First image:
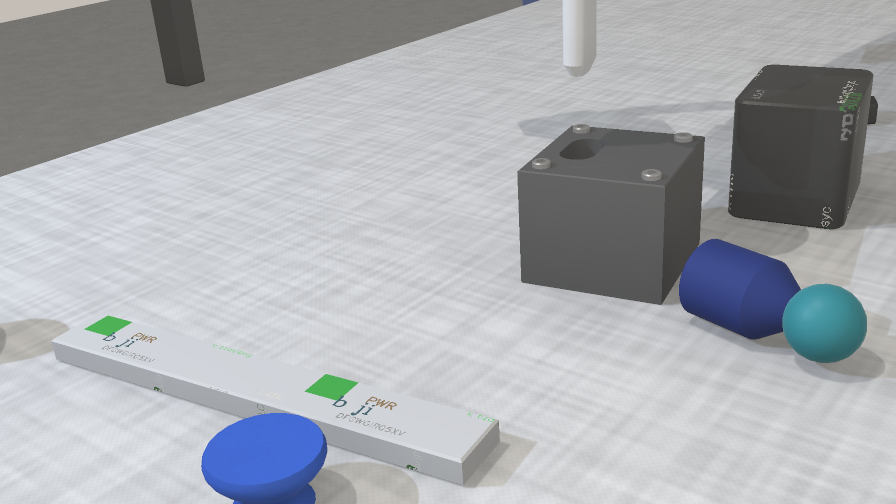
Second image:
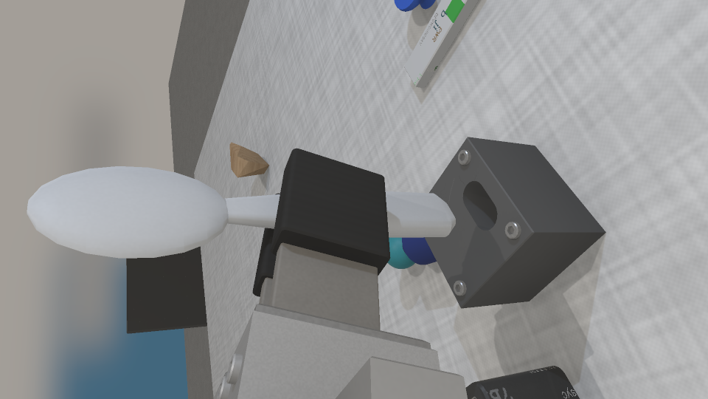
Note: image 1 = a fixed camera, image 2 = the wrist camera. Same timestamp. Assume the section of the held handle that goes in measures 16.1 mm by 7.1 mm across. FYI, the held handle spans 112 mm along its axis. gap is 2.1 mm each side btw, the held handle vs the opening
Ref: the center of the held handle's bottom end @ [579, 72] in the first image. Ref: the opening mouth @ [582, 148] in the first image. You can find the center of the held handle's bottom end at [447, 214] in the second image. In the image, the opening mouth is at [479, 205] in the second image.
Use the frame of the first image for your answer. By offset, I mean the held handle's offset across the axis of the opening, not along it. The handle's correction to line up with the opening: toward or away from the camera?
Toward

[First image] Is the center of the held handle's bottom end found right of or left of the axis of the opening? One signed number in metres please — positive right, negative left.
-0.001

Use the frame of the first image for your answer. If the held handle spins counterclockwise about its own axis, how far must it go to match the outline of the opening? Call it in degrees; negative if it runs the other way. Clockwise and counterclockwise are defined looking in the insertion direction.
0
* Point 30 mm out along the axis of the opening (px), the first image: [582, 53]
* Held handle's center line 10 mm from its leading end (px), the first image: [579, 40]
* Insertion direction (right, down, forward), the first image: [0.06, 0.90, 0.42]
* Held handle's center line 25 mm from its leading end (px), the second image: [382, 213]
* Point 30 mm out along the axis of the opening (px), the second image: [411, 202]
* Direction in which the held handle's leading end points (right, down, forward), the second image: [0.87, 0.03, 0.49]
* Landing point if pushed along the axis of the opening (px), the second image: [496, 216]
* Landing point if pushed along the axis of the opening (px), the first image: [580, 139]

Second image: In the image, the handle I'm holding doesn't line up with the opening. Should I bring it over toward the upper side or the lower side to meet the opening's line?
upper

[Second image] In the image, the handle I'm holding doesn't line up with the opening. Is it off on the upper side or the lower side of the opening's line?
lower

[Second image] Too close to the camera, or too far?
Too close.

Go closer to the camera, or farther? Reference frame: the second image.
Farther.
